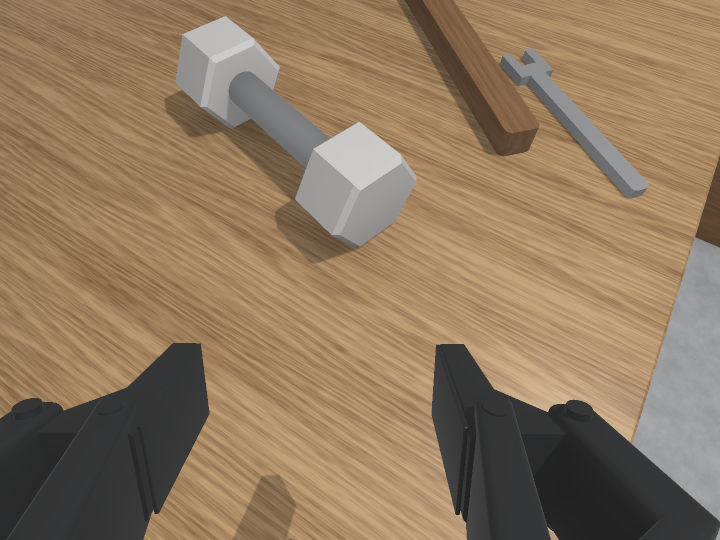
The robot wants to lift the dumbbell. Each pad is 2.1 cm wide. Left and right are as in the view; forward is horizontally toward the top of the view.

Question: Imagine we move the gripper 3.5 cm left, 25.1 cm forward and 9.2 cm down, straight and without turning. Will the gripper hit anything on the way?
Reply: Yes

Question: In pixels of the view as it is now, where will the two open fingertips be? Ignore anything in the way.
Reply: [256, 76] and [337, 76]

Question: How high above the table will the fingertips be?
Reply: 2.5 cm
